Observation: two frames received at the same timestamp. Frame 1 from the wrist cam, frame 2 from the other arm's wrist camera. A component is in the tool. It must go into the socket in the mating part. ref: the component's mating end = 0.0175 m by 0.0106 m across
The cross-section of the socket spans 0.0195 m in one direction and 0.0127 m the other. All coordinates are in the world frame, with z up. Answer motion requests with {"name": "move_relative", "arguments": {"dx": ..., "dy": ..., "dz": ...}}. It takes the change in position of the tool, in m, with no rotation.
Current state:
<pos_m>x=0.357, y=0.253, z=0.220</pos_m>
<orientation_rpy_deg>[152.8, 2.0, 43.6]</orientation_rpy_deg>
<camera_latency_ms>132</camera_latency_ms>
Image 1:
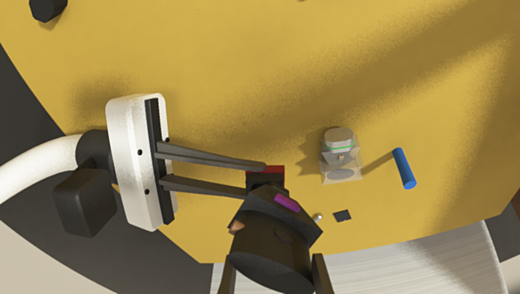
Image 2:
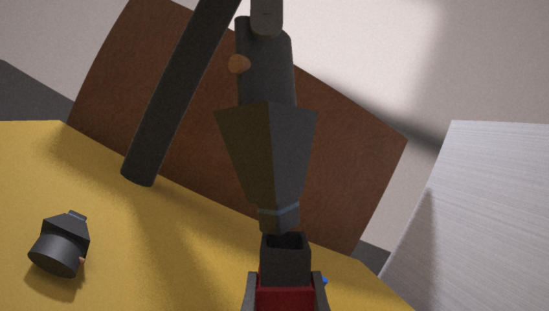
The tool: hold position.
{"name": "move_relative", "arguments": {"dx": 0.000, "dy": 0.000, "dz": 0.000}}
